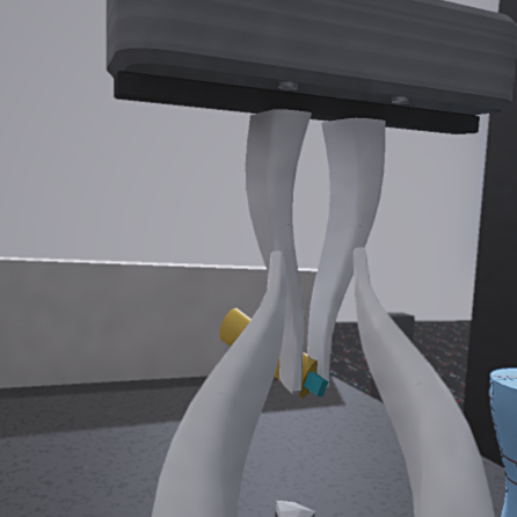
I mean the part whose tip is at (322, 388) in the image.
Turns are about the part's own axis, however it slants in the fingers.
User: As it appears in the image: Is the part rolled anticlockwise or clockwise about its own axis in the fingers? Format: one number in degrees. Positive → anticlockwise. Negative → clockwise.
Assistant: -22
